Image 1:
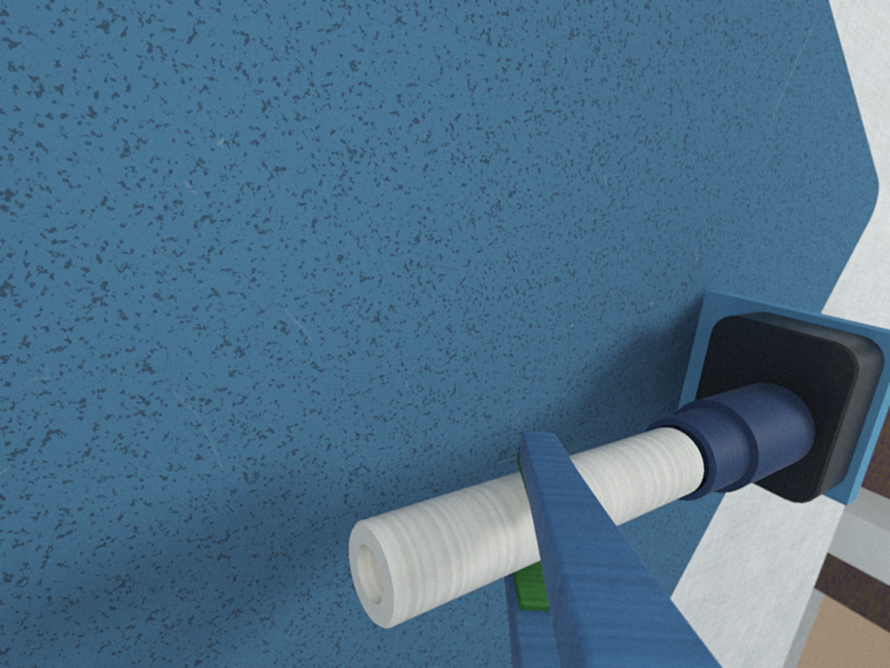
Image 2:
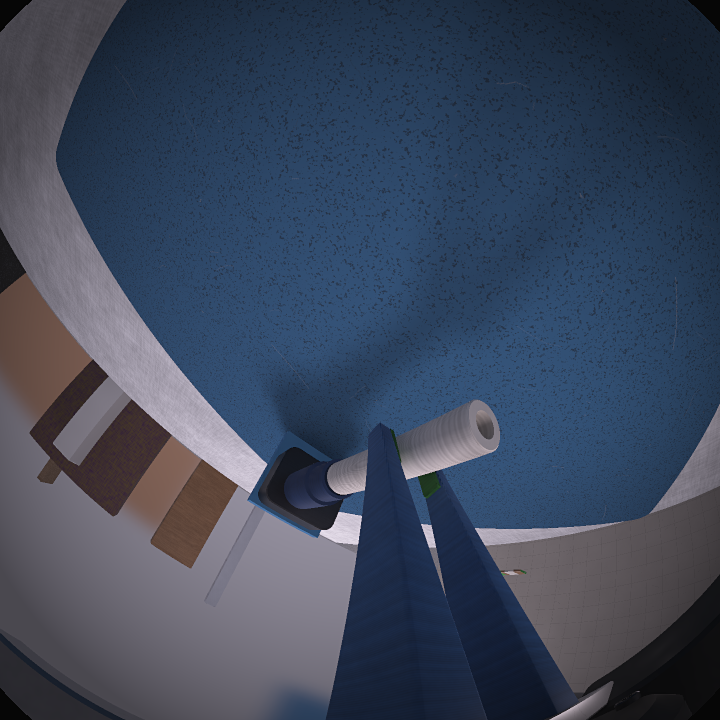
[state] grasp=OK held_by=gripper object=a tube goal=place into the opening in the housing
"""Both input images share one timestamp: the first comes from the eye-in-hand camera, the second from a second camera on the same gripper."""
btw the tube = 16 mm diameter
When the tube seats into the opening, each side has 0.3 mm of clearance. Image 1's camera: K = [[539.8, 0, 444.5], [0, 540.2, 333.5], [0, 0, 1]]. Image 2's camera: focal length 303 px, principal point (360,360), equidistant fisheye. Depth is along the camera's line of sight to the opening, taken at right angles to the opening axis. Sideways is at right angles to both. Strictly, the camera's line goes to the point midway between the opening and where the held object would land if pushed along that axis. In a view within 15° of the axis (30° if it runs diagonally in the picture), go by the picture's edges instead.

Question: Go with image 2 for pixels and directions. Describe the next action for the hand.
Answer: It's lined up and straight, so push it straight in.
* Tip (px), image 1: (671,460)
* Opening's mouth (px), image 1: (676,459)
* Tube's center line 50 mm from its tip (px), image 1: (514,519)
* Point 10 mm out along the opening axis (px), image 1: (650,468)
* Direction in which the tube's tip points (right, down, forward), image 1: [0.82, -0.08, 0.57]
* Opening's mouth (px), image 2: (340,478)
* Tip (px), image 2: (342,478)
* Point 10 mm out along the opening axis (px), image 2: (351,475)
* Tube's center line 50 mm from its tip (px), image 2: (414,453)
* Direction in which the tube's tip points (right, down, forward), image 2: [-0.54, 0.47, 0.70]
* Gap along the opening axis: 2.0 mm
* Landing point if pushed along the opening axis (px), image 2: (340,478)
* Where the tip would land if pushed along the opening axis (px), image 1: (676,459)
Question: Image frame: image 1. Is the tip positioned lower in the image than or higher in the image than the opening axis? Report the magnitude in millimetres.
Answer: 0.0 mm
